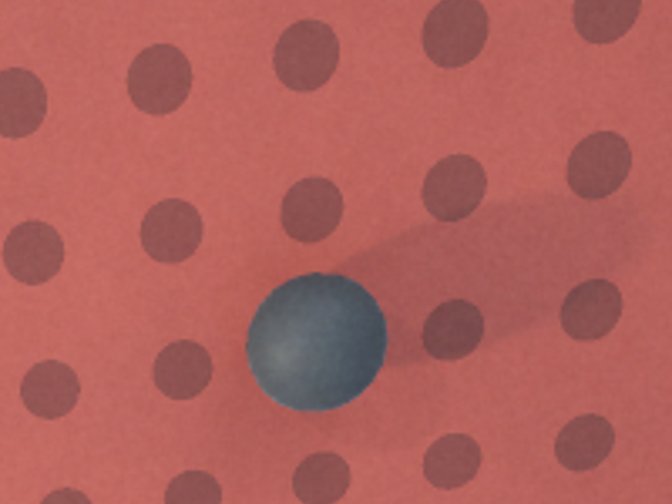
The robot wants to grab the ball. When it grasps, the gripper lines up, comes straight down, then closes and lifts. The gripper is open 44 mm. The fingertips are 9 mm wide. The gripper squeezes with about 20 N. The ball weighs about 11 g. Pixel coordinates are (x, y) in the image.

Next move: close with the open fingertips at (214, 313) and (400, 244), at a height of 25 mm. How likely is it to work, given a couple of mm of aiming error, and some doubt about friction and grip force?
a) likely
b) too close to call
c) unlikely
c
